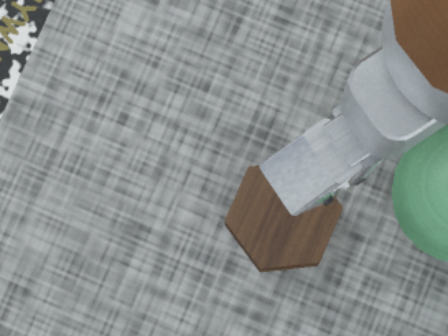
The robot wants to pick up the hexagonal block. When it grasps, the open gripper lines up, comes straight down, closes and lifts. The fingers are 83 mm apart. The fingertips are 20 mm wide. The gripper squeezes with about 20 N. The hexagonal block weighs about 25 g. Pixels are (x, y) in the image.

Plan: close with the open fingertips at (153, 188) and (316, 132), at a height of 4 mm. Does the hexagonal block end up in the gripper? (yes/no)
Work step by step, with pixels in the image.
Way in: clear.
The fingers overlap it by 16 mm from their tips.
They only catch its edge, so the first finger pushes it aside.
Answer: no
